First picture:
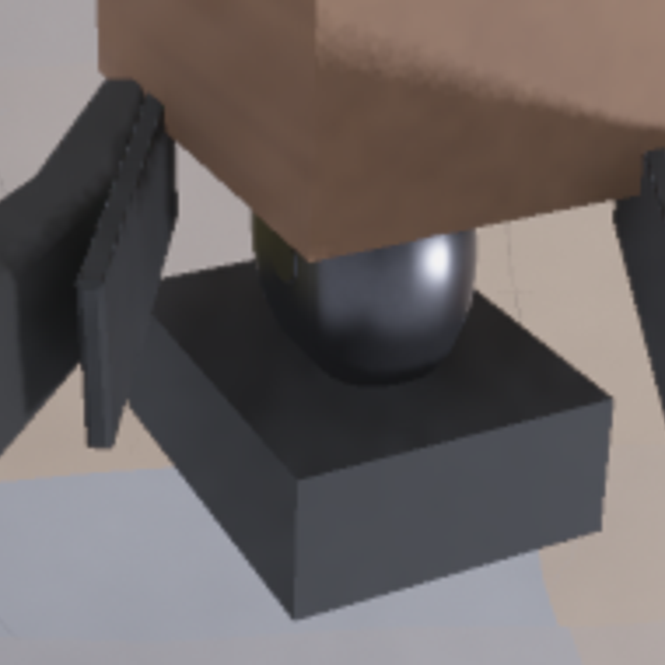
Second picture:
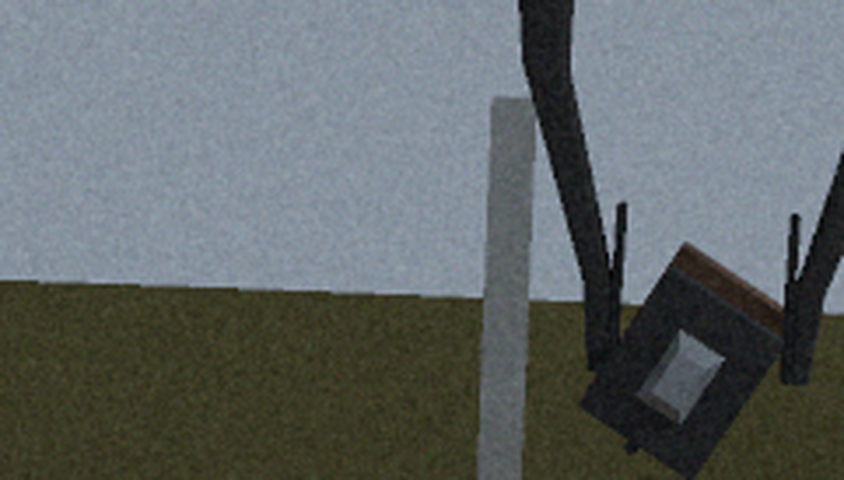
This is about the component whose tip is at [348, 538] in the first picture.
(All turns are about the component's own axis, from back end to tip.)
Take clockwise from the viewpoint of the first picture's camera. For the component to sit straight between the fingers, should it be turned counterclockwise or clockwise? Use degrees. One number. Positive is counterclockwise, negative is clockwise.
-30
